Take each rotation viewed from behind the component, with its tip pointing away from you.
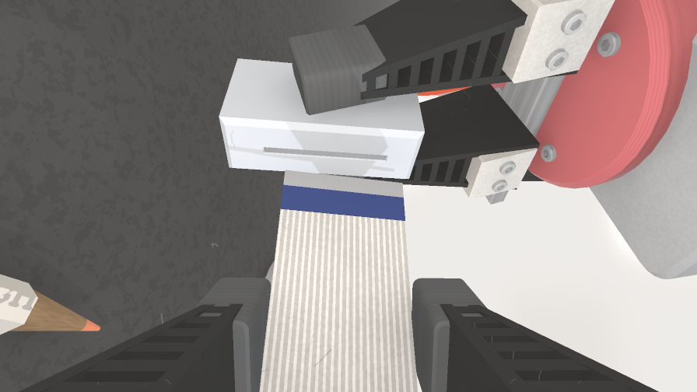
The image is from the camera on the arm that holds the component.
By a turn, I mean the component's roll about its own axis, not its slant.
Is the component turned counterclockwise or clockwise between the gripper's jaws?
Clockwise
